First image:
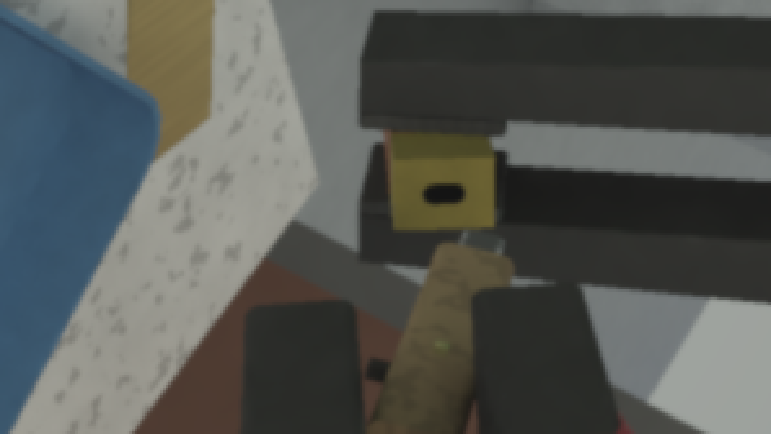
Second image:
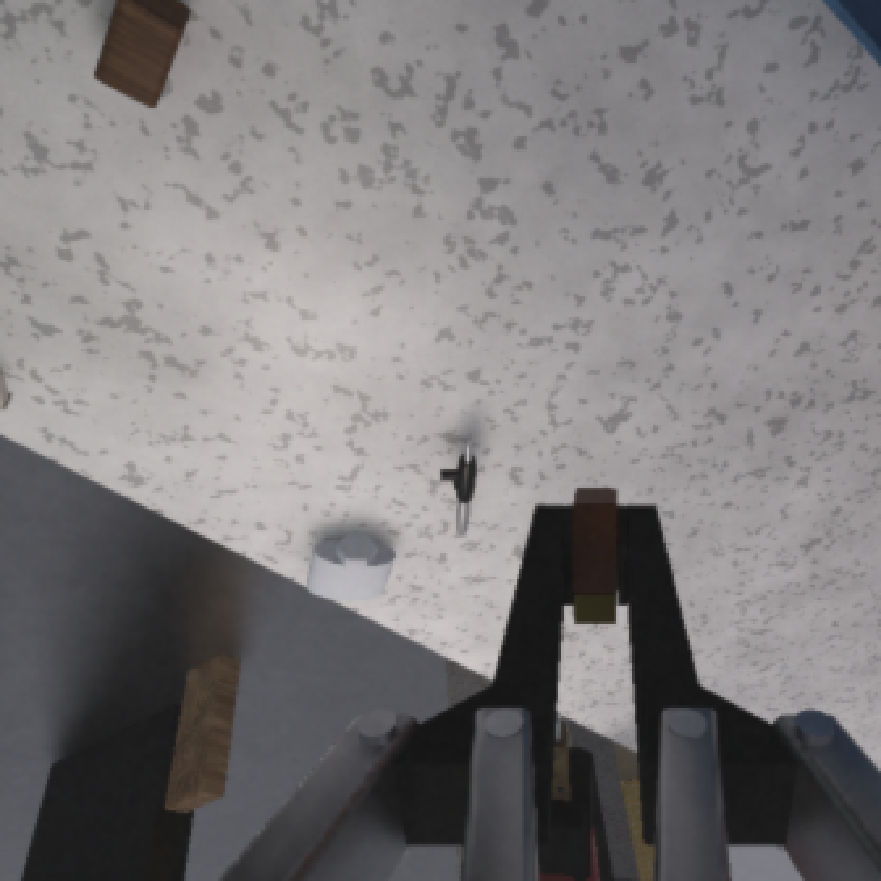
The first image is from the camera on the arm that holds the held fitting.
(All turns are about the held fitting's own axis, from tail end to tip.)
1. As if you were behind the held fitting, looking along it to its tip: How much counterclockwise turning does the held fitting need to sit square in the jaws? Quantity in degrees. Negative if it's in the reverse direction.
11.8
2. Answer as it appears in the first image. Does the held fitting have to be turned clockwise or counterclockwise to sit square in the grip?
Counterclockwise
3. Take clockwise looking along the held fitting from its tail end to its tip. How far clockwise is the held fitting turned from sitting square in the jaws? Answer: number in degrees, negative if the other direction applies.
11.8
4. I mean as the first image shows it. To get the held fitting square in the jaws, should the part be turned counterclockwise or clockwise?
Counterclockwise
